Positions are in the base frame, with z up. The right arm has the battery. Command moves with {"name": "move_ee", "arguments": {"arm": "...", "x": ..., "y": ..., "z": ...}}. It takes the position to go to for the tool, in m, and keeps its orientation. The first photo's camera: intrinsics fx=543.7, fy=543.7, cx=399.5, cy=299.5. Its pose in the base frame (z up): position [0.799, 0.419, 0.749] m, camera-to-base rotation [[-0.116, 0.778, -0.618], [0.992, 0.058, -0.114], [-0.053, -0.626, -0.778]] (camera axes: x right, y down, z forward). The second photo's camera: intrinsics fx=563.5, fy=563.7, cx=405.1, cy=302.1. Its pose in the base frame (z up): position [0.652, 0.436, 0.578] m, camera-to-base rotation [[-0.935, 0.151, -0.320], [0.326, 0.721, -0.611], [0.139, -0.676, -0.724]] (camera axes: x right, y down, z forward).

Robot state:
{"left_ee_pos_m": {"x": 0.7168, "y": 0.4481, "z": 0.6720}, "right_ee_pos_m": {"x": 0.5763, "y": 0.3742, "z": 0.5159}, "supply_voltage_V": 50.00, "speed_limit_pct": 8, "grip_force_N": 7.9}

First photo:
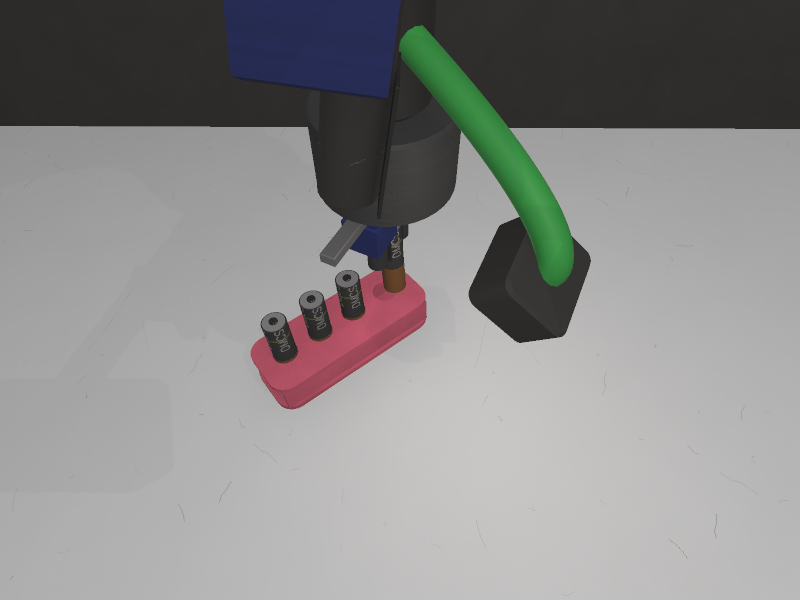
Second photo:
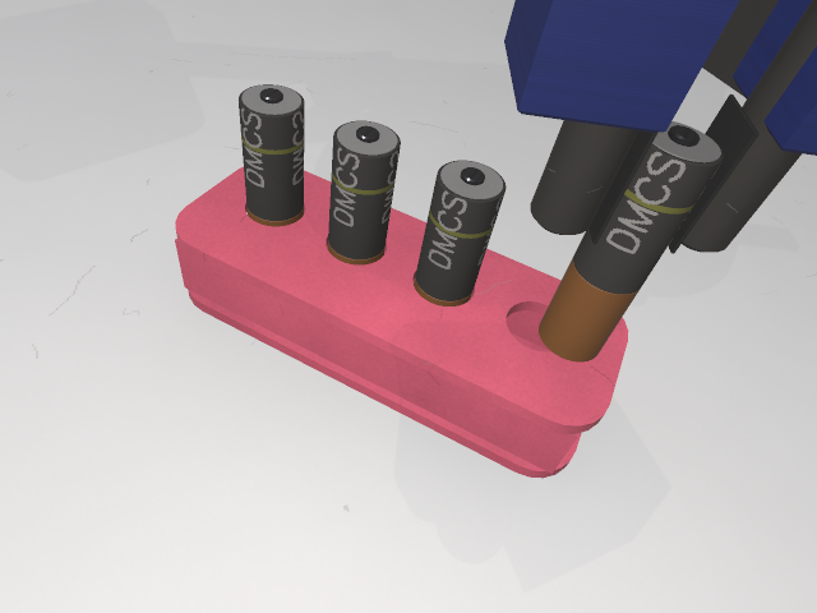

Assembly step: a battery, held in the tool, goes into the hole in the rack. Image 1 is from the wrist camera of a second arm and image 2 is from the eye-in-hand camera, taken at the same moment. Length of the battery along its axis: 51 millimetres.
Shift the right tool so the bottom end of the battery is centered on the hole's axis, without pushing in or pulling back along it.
{"name": "move_ee", "arguments": {"arm": "right", "x": 0.5804, "y": 0.3682, "z": 0.5159}}
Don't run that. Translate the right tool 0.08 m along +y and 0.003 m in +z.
{"name": "move_ee", "arguments": {"arm": "right", "x": 0.5763, "y": 0.4542, "z": 0.5189}}
